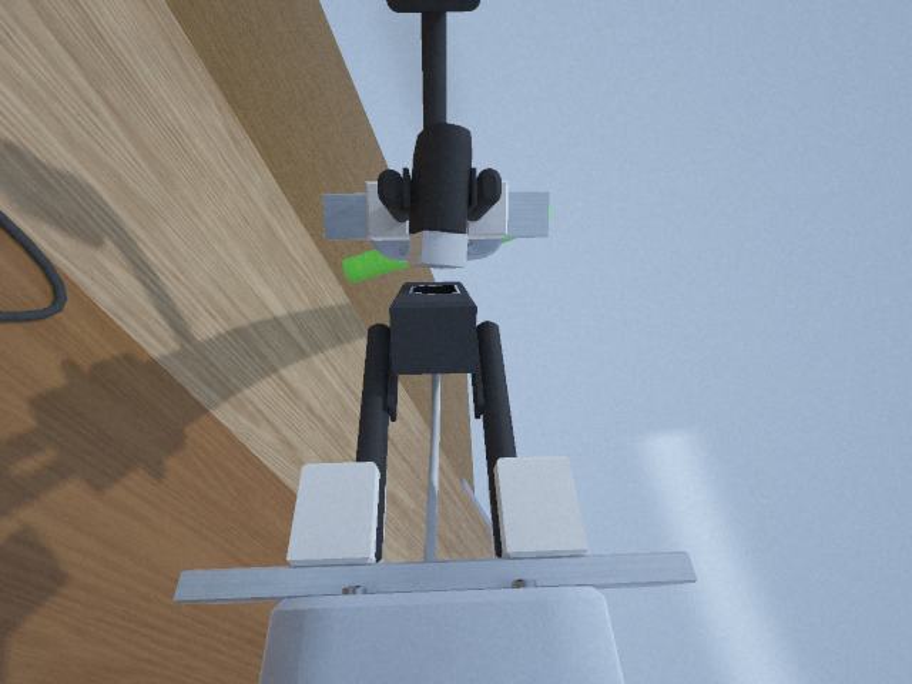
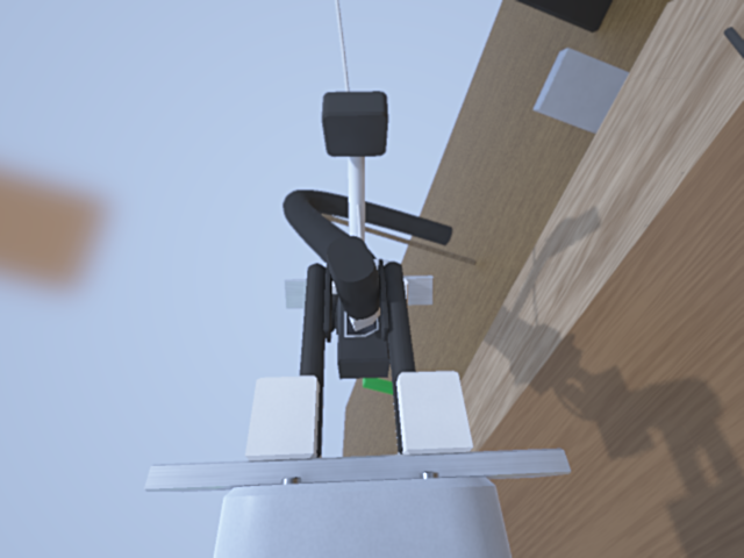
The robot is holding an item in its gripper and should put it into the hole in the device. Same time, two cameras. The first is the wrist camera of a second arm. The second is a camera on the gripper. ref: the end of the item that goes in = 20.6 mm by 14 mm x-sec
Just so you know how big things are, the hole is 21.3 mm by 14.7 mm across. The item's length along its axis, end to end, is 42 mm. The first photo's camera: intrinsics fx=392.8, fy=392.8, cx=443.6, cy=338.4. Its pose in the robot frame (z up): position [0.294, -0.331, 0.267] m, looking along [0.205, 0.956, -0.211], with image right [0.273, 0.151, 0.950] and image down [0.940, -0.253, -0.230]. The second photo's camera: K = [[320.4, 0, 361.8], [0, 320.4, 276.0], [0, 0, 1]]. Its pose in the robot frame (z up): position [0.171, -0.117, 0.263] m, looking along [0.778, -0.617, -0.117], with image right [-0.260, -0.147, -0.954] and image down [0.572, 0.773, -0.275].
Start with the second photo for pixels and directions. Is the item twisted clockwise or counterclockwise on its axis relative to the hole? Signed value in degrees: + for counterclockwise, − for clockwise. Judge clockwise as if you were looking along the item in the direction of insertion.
+20
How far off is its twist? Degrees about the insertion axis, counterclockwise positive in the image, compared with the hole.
+20
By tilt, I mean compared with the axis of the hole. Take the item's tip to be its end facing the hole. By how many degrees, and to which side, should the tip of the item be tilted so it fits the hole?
5° to the left
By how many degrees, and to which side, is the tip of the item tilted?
5° to the right
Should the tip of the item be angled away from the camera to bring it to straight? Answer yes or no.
no
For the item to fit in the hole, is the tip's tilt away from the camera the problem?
Yes
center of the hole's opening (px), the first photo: (434, 289)
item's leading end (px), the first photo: (433, 266)
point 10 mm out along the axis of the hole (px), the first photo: (433, 259)
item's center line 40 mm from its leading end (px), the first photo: (443, 141)
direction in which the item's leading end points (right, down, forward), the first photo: [-0.08, 0.99, 0.12]
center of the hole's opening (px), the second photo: (361, 315)
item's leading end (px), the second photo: (361, 306)
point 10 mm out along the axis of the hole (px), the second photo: (361, 304)
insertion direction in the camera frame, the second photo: [0.00, 0.62, 0.78]
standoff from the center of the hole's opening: 7.7 mm
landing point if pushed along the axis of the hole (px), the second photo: (361, 315)
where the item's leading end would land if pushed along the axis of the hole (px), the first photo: (434, 289)
